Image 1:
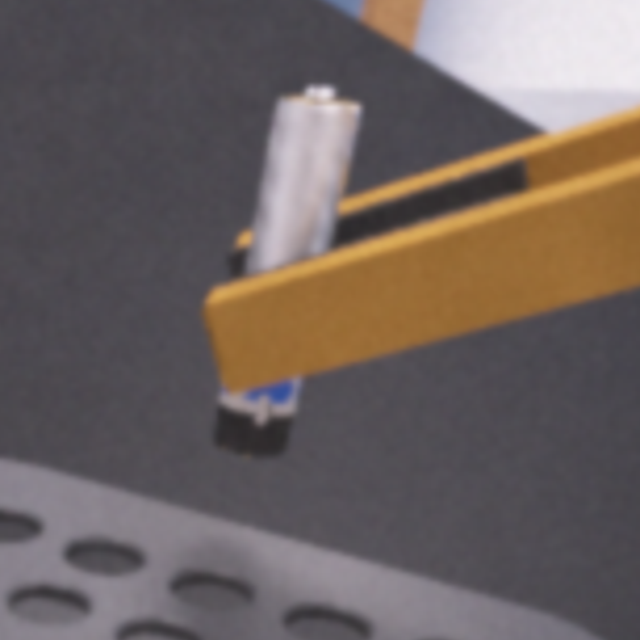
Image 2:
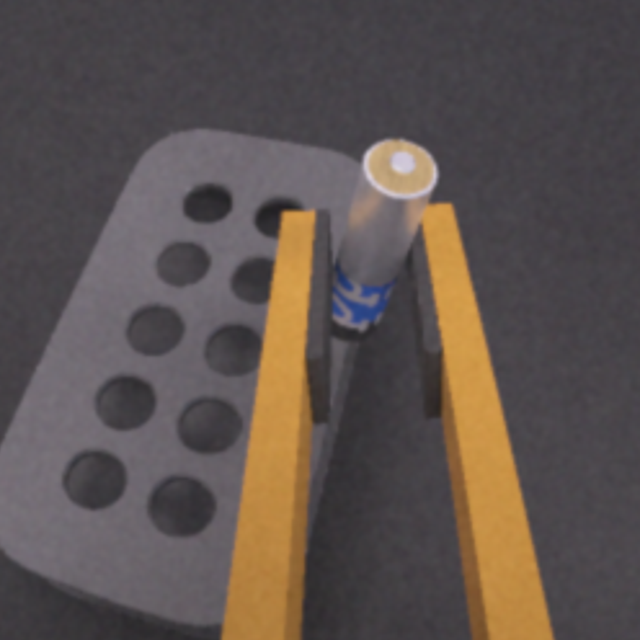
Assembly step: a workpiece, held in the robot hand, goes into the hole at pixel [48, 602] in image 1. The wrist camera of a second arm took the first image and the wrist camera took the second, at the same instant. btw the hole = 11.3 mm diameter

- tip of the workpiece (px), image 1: [248, 448]
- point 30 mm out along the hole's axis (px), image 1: [71, 382]
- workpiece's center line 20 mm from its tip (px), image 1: [278, 300]
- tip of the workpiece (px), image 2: [349, 318]
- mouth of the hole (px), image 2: [182, 262]
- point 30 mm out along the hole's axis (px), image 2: [157, 171]
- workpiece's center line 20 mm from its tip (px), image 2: [369, 259]
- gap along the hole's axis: 11.3 mm
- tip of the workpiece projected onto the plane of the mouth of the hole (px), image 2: [348, 345]
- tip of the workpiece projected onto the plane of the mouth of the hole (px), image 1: [234, 521]

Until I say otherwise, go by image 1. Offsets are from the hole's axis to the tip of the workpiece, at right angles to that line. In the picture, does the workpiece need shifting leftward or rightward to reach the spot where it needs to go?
It needs shifting leftward.

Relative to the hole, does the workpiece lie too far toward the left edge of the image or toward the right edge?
It lies too far toward the right edge.

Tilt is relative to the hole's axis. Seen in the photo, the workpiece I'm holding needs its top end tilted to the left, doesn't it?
Yes

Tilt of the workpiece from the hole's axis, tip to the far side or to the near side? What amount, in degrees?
near side, 9 degrees

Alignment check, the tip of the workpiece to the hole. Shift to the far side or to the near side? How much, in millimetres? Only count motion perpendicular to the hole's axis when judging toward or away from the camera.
near side, 31.1 mm
